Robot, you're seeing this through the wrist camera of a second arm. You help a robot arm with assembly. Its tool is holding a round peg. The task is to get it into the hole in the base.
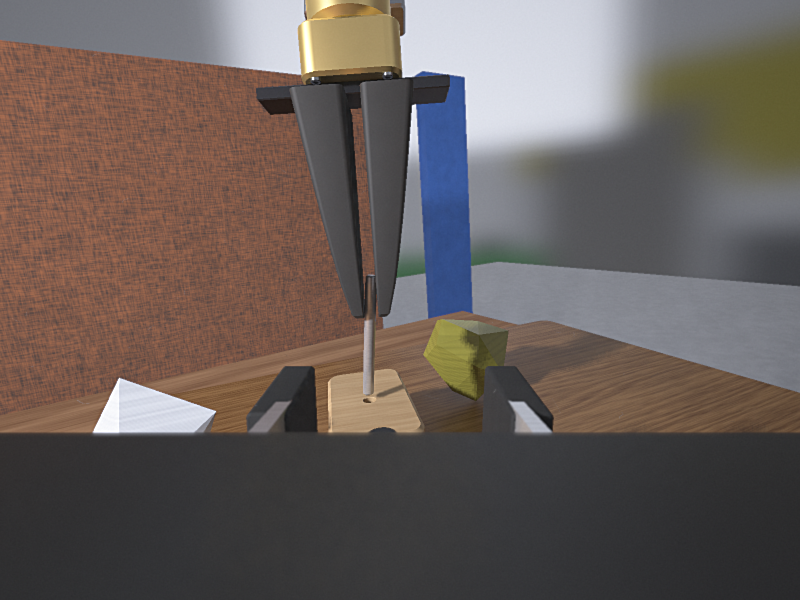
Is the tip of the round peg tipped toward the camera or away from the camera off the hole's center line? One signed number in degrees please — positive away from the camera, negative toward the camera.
0.7
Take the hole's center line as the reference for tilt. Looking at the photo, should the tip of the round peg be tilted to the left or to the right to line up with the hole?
To the right.
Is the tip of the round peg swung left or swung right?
It's swung left.
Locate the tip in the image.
(368, 393)
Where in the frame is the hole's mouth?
(369, 399)
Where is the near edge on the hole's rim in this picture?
(369, 402)
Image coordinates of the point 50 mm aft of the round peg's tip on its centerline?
(370, 305)
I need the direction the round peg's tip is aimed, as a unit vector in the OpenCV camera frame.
[-0.04, 0.98, 0.20]
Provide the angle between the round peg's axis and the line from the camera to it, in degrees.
65.1 degrees
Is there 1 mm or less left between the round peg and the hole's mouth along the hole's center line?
No
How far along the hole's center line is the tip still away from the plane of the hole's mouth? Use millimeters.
3.6 mm
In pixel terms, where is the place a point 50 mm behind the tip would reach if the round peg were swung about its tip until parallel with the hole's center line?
(360, 305)
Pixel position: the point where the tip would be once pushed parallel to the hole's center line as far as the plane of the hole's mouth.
(368, 399)
